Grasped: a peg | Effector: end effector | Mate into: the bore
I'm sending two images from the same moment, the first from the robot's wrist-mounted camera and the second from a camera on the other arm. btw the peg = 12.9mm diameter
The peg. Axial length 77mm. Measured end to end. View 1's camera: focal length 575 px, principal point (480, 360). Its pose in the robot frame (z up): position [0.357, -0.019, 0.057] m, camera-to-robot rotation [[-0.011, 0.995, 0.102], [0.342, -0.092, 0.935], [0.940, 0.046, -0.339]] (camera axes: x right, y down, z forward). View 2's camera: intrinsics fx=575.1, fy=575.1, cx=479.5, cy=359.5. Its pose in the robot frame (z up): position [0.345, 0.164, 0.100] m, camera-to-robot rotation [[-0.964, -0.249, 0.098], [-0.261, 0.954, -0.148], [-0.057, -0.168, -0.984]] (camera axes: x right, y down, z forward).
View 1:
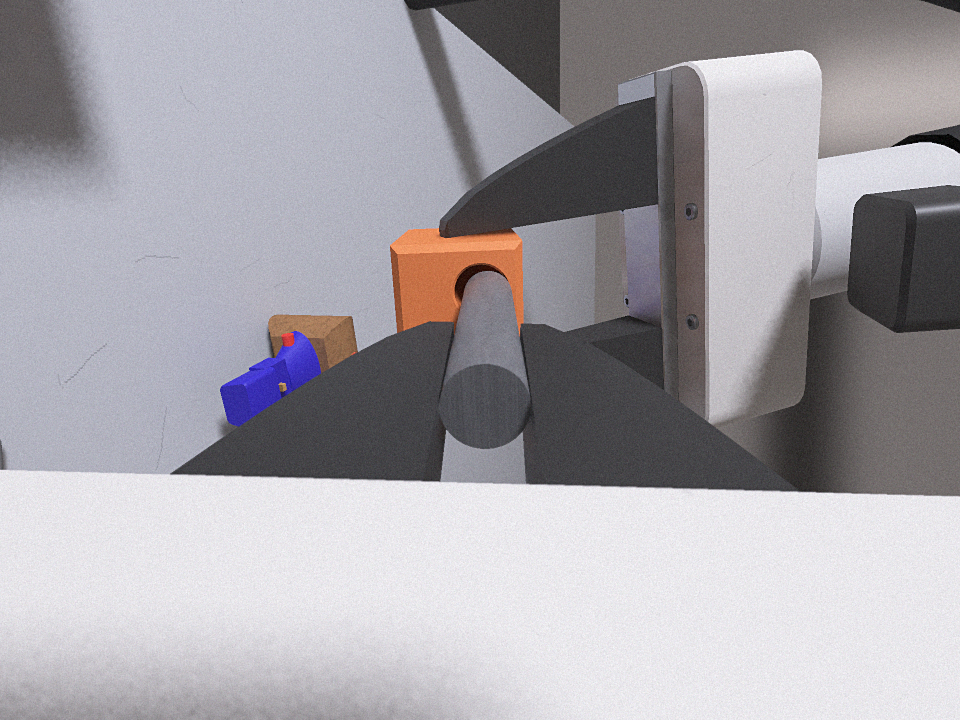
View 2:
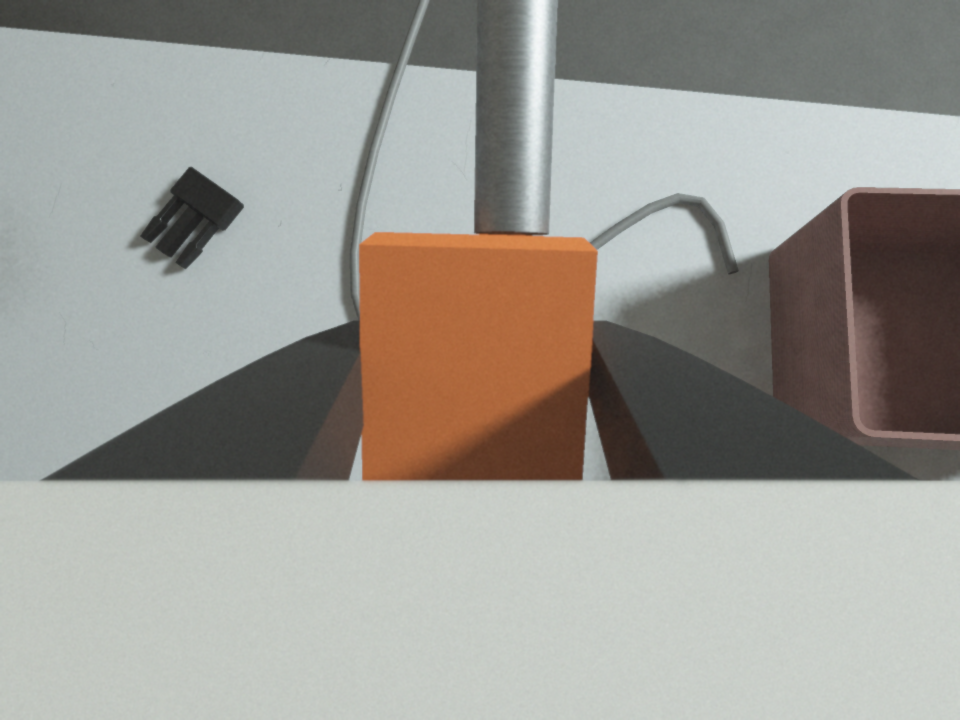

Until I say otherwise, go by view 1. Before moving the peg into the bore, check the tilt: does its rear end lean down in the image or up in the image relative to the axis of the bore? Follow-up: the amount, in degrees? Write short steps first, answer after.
Tip at (487, 295)
50 mm back along its center line: (486, 350)
If it were straight, that would be at (497, 346)
The difference has a component of 4.0 px down in the image
At about 5.21 px/mm, that's 4.0 / 5.21 = 0.8 mm
Its rear end leans asin(0.8 / 50) = 1° that way, so its tip points up in the image
Answer: down, 1°
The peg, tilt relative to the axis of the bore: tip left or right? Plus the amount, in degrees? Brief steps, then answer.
Tip at (487, 295)
50 mm back along its center line: (486, 350)
If it were straight, that would be at (497, 346)
The difference has a component of 10.5 px left
At about 5.42 px/mm, that's 10.5 / 5.42 = 1.9 mm
Its rear end leans asin(1.9 / 50) = 2° that way, so its tip points right
Answer: right, 2°
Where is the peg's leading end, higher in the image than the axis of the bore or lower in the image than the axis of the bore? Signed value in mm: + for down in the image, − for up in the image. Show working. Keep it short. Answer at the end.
Tip at (487, 295), bore at (481, 291)
Gap along the axis ≈ 0.4 mm
Pushed straight in, it lands at (487, 294)
Its miss has a component of 2.9 px down in the image
Scale that way ≈ 3.7 px/mm
Offset = 2.9 / 3.7 = 0.8 mm
Answer: 0.8
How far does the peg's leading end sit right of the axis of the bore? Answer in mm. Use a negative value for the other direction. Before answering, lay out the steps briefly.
Tip at (487, 295), bore at (481, 291)
Gap along the axis ≈ 0.4 mm
Pushed straight in, it lands at (487, 294)
Its miss has a component of 6.7 px right
Scale that way ≈ 3.74 px/mm
Offset = 6.7 / 3.74 = 1.8 mm
Answer: 1.8
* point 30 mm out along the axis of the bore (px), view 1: (484, 317)
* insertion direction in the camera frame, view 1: [-0.02, -0.30, 0.95]
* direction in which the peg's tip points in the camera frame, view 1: [0.02, -0.31, 0.95]
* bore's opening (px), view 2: (516, 236)
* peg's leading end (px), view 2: (511, 233)
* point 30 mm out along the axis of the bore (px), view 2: (523, 49)
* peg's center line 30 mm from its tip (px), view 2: (516, 45)
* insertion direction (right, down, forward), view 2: [-0.03, 0.98, 0.20]
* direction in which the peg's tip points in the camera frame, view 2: [-0.02, 0.99, 0.16]
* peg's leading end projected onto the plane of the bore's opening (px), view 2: (511, 236)
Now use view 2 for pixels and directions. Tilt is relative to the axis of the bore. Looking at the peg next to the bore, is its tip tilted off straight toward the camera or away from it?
Its tip is tilted off toward the camera.
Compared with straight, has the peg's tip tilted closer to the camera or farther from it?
Closer to the camera.
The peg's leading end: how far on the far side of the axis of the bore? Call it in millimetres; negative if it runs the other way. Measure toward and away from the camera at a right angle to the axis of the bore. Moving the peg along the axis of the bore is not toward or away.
-1.7
